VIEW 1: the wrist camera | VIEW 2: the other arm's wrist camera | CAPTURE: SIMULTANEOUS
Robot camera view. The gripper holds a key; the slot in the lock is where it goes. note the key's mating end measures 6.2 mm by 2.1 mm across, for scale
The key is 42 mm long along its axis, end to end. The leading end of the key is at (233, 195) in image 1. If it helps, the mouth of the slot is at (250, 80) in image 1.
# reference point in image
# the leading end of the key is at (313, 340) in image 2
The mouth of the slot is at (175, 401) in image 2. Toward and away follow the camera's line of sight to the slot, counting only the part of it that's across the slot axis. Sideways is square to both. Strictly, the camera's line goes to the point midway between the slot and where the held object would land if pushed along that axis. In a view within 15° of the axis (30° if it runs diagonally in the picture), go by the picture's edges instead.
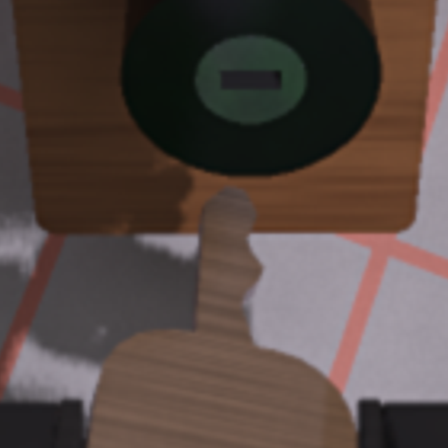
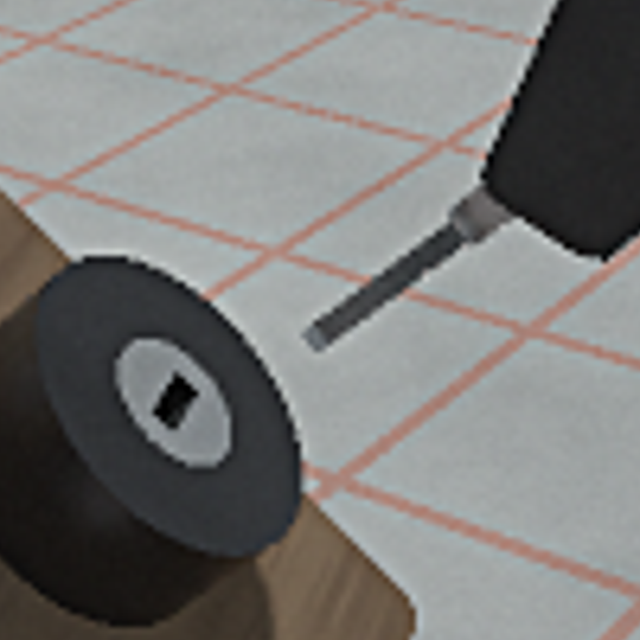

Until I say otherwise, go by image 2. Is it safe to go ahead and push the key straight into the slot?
No. Tilt the key's back end 3° away from the camera, pivoting on its tip. Roll it 14° counterclockwise, as seen from its back end. Shift the key 3 mm up in the image and 2 mm away from the camera. Then guide it straight in.
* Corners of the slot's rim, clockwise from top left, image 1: (219, 70), (281, 70), (281, 89), (220, 89)
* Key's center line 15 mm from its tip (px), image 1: (228, 310)
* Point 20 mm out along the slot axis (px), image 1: (256, 209)
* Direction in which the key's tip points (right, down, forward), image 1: [0.06, -0.52, 0.85]
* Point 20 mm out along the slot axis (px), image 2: (339, 272)
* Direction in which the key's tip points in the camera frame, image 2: [-0.67, 0.46, 0.58]
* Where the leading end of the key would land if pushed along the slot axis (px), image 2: (188, 436)
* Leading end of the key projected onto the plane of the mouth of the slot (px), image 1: (231, 98)
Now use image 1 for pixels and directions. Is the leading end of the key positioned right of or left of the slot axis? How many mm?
Left, 2 mm
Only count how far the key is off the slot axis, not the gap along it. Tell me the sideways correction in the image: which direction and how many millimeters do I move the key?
Right, 2 mm
